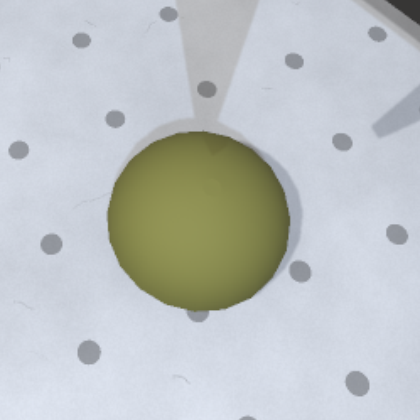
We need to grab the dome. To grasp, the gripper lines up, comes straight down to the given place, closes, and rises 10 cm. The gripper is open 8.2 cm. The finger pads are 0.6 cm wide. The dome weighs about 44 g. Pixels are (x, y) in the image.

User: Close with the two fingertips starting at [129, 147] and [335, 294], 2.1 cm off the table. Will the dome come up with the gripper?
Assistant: No
